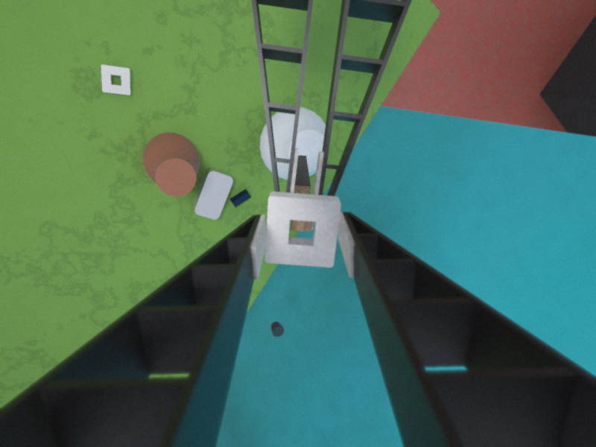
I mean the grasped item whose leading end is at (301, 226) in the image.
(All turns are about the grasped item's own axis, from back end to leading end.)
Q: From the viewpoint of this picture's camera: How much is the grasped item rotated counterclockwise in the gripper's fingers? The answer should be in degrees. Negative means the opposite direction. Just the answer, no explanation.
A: -6
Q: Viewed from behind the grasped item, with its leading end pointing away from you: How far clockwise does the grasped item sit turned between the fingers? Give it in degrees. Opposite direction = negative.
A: +6
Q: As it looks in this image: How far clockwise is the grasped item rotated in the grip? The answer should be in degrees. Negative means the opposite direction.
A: +6
